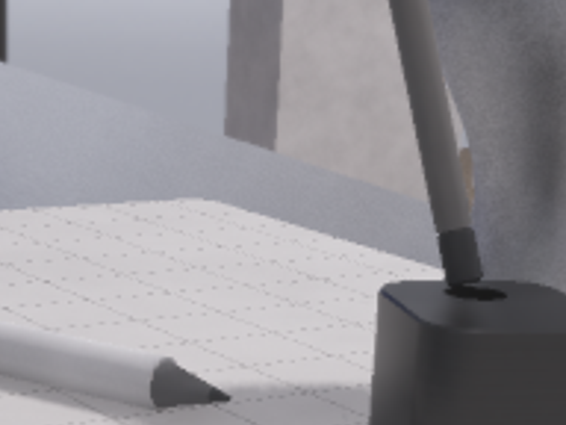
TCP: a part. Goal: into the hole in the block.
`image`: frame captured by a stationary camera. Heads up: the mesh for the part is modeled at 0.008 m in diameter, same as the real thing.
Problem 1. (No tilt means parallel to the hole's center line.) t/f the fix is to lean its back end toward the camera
true

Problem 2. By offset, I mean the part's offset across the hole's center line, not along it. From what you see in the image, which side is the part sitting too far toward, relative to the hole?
The left

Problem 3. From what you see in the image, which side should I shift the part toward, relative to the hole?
The right

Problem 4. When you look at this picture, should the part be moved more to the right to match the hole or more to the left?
right

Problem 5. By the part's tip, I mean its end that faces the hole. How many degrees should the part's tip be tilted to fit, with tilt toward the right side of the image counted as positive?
-17°

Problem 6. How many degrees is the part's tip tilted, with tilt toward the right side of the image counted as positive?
17°

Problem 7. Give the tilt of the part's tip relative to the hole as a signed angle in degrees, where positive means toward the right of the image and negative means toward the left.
+17°
